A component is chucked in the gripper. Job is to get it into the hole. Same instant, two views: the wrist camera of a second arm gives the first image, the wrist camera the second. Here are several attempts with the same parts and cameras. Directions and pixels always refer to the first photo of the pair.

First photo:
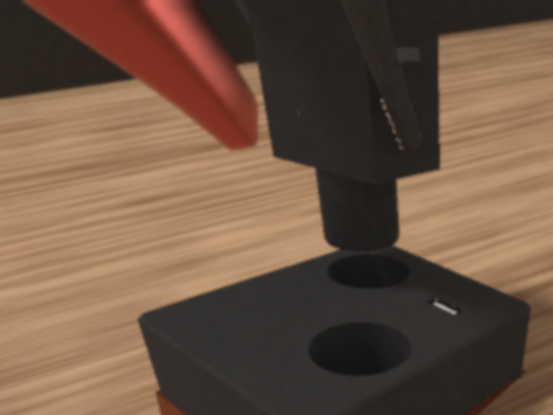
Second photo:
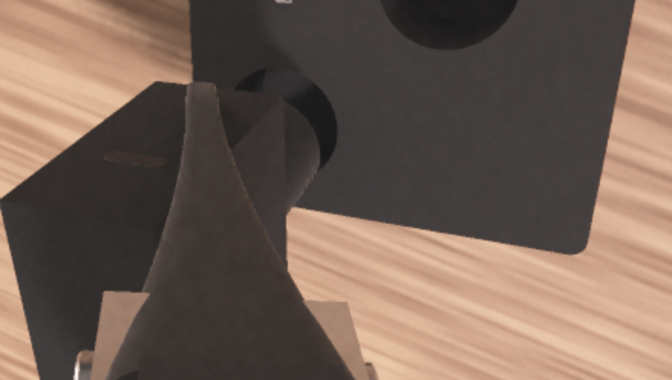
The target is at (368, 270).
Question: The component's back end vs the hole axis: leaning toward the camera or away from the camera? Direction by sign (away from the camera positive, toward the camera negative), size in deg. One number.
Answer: 3

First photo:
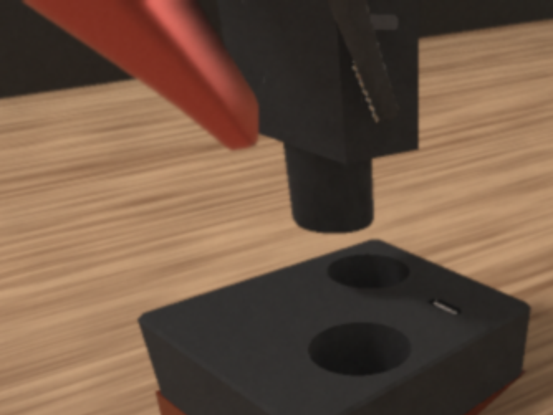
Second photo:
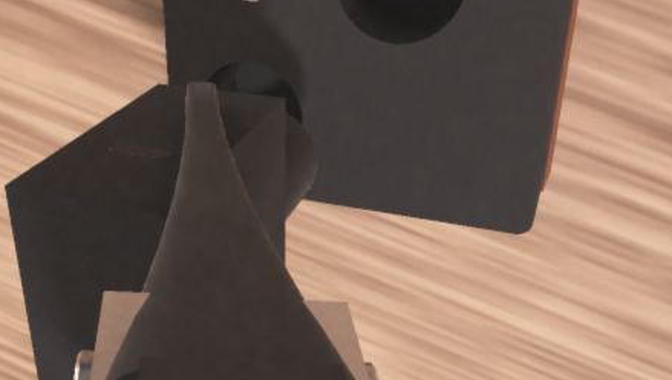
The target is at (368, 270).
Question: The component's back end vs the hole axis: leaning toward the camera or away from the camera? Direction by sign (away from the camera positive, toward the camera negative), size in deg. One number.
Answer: 0
